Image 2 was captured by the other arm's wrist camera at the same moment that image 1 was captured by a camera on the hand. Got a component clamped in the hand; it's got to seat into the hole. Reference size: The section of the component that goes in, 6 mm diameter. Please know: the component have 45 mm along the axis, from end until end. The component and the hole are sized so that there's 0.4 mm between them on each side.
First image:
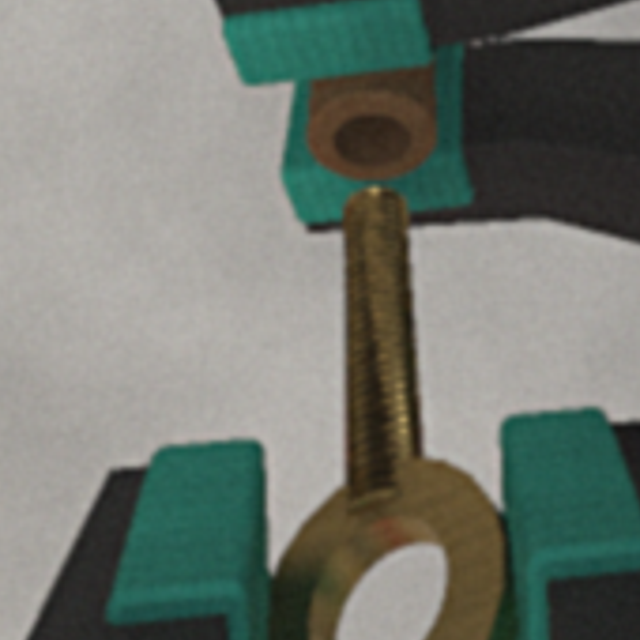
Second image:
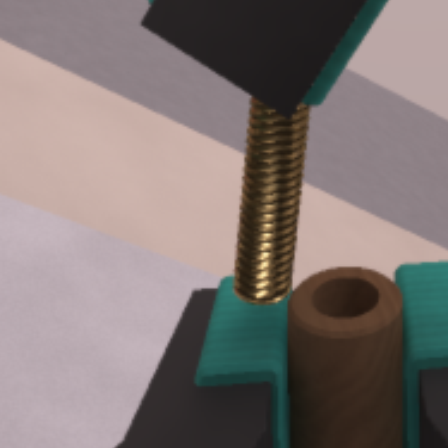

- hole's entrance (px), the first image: [372, 140]
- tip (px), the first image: [375, 208]
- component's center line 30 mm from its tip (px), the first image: [387, 523]
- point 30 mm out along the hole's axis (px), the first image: [366, 481]
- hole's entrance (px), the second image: [345, 296]
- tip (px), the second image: [262, 287]
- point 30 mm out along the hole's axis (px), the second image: [345, 1]
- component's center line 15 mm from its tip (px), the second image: [276, 147]
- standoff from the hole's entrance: 0.5 mm
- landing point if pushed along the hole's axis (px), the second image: [262, 291]
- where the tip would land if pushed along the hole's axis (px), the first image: [375, 204]
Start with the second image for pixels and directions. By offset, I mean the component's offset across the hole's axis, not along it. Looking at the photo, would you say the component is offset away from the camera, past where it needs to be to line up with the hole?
Yes
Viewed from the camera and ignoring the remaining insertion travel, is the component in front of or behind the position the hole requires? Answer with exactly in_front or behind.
behind
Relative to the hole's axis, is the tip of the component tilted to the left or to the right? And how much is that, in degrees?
left, 5.8°
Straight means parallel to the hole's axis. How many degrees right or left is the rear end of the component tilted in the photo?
5.8° right.
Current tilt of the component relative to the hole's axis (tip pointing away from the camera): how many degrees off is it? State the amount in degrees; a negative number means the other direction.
3.8
